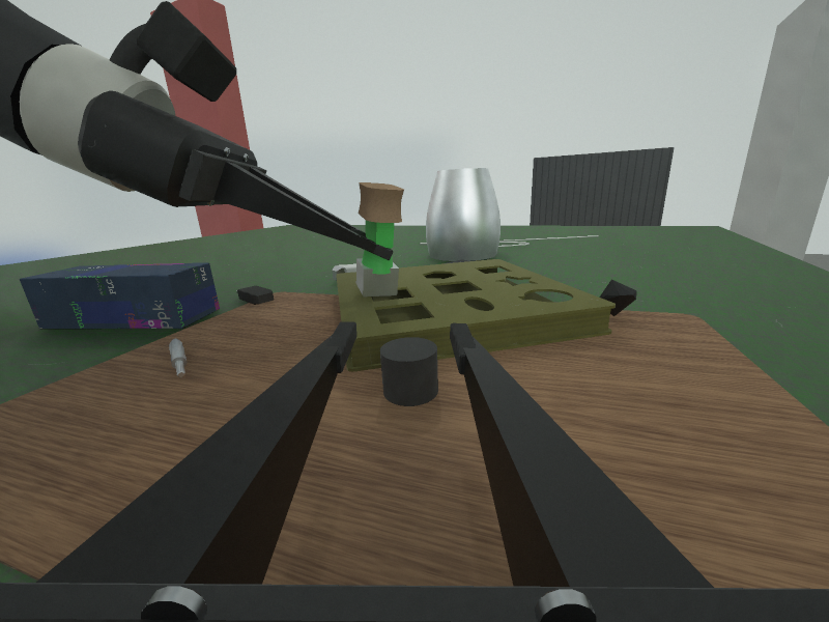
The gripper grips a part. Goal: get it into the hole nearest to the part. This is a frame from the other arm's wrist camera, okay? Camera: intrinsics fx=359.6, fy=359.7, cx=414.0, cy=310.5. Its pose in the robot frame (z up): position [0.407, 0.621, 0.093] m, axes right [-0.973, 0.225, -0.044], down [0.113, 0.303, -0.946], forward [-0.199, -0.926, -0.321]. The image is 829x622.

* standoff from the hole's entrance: 3.9 mm
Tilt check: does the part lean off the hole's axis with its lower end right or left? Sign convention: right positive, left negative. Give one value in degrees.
-7
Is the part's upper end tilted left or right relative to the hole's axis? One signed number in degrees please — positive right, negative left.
7
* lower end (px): [376, 290]
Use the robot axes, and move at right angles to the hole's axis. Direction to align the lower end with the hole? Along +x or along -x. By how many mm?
-x, 11.1 mm
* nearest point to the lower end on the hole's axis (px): [390, 288]
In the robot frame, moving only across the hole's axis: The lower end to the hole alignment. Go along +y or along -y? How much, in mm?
Unclear from this view: probably between 4.0 mm -y and 7.0 mm +y. A closer look or another angle would help.
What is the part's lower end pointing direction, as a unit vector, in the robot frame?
[0.11, -0.11, -0.99]
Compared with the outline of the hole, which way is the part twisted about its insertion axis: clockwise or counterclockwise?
It's twisted counterclockwise.
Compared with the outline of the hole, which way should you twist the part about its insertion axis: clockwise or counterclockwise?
Twist it clockwise.
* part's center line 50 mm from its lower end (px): [379, 222]
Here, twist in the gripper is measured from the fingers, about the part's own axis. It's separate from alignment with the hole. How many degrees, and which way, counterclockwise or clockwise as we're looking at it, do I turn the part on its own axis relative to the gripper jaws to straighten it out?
13 degrees clockwise
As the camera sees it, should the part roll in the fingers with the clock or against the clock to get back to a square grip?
with the clock
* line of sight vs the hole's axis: 74°
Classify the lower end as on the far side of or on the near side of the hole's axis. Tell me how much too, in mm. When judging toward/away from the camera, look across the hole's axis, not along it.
Unclear from this view: somewhere between 9.0 mm to the near side and 4.0 mm to the far side. A closer look or another angle would help.
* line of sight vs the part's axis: 69°
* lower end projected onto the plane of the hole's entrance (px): [376, 295]
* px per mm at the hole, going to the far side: 0.4
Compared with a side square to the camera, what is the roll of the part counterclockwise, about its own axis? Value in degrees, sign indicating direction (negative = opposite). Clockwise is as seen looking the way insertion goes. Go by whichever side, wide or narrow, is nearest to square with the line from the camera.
14
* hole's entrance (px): [391, 293]
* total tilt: 9°
